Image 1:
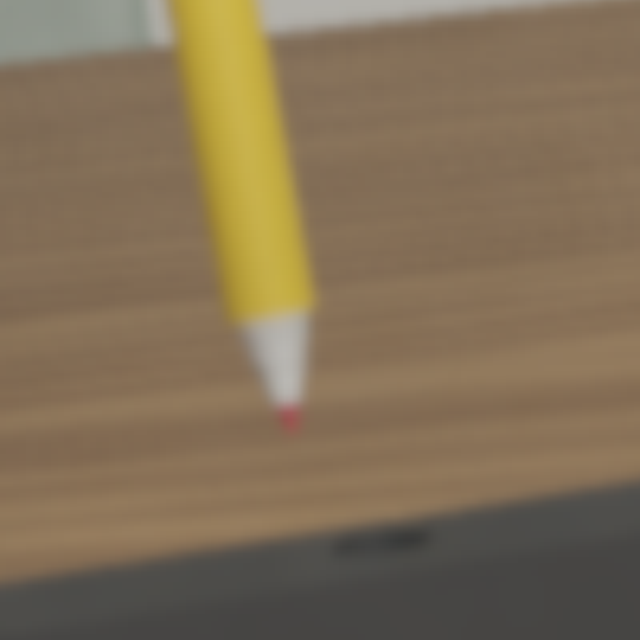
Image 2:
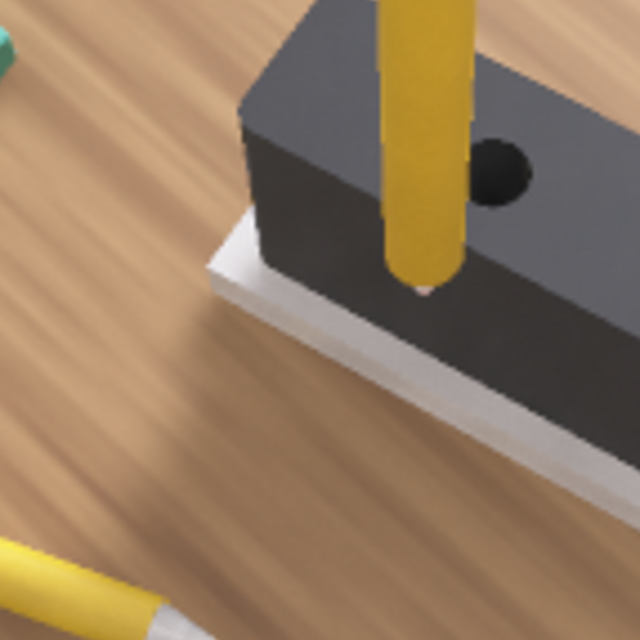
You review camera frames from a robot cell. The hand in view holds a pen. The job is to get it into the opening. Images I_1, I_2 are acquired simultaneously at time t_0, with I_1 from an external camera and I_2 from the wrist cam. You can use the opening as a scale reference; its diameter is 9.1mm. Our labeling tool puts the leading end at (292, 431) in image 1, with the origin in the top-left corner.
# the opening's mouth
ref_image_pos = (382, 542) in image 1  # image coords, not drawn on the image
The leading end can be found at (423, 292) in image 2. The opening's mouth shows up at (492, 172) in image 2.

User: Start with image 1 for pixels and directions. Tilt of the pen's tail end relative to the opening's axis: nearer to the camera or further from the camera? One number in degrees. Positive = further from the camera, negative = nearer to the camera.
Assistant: 3
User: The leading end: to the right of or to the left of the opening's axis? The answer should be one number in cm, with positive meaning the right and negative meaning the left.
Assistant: -0.7
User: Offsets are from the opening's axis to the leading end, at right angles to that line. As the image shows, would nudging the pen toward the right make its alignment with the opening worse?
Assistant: No
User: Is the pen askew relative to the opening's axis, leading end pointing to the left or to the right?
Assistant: right
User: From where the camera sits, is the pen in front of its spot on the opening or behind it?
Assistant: behind
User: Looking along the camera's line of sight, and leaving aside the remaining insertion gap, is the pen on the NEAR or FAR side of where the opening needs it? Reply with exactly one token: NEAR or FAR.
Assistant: FAR
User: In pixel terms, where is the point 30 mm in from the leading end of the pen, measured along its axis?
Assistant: (230, 102)
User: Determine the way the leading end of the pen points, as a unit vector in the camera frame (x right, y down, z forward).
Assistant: [0.16, 0.95, 0.26]
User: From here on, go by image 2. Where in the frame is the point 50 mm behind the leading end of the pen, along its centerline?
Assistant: (426, 62)
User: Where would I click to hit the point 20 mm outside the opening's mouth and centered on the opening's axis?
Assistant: (498, 77)
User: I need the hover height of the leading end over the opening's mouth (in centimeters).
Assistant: 0.7 cm
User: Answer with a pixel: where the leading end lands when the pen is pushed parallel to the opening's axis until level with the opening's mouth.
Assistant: (423, 321)
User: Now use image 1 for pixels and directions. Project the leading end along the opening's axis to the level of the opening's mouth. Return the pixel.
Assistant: (302, 508)
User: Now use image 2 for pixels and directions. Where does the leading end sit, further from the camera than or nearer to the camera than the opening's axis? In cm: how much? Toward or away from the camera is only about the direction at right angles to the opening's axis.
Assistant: nearer, 1.9 cm
